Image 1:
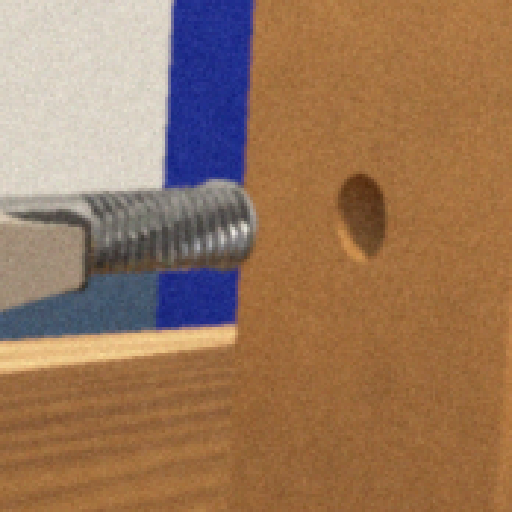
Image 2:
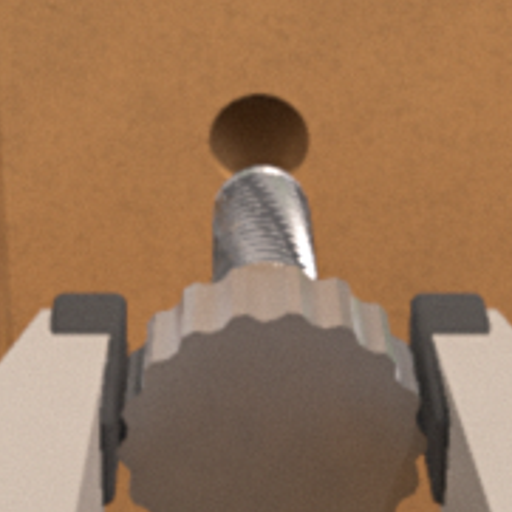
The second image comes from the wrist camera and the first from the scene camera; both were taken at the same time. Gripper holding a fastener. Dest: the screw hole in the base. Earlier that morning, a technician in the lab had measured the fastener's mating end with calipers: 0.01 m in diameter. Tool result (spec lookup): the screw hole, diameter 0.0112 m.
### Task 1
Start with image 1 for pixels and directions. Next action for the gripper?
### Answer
It's lined up and straight, so guide it straight in.
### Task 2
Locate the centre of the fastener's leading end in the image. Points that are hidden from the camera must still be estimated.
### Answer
x=238, y=225
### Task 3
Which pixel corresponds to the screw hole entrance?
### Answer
x=360, y=217
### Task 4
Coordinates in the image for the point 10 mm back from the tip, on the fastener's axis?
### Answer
x=166, y=229
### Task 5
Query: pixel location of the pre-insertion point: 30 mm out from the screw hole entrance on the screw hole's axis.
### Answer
x=152, y=228
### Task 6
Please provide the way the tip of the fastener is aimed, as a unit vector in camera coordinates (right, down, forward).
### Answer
[0.83, -0.02, 0.55]
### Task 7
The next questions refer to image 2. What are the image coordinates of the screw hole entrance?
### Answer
x=258, y=141
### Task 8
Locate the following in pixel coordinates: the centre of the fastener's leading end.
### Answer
x=261, y=209
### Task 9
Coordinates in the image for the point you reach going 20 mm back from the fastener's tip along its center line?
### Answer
x=265, y=300
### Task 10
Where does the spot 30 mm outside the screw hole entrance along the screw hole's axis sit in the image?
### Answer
x=263, y=258
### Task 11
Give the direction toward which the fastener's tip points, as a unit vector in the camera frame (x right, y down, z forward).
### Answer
[0.00, -0.44, 0.90]
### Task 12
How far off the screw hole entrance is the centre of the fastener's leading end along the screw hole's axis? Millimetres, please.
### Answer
18.2 mm
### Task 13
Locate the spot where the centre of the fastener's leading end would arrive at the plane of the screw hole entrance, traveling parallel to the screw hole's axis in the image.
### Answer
x=258, y=143
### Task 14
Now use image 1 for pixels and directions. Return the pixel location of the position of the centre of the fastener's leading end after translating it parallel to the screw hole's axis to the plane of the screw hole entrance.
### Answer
x=360, y=218
